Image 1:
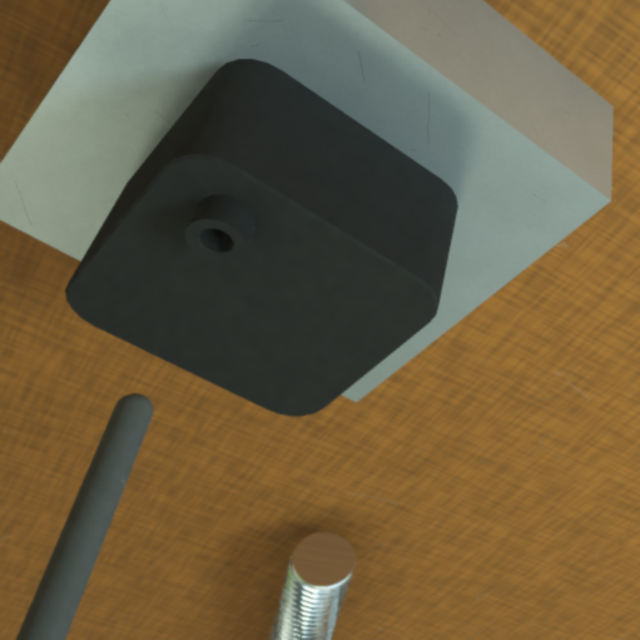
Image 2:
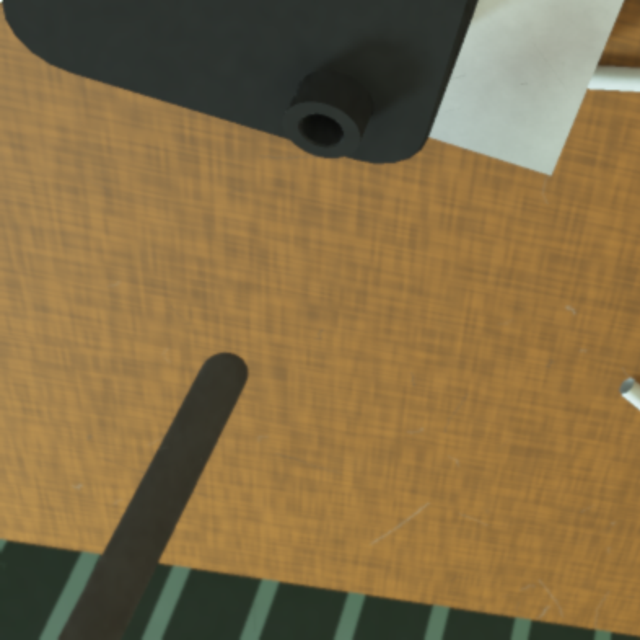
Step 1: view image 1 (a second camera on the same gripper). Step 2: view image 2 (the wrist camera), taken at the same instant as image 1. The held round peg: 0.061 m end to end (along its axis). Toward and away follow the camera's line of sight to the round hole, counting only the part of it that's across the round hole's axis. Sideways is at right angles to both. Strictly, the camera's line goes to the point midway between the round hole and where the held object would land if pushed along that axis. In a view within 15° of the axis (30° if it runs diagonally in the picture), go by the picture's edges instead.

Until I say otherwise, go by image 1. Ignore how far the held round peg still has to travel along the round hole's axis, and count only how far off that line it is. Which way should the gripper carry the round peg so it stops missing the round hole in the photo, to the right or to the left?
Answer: It should carry it to the right.
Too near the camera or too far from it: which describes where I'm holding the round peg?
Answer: Too near the camera.
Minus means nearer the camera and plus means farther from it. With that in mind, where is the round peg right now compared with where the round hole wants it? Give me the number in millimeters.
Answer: -2.1 mm
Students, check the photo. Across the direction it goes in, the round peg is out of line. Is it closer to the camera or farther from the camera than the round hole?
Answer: Closer
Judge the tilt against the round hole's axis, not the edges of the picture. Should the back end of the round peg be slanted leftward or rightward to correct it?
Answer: It should be slanted leftward.
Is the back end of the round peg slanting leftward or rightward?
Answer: It slants rightward.
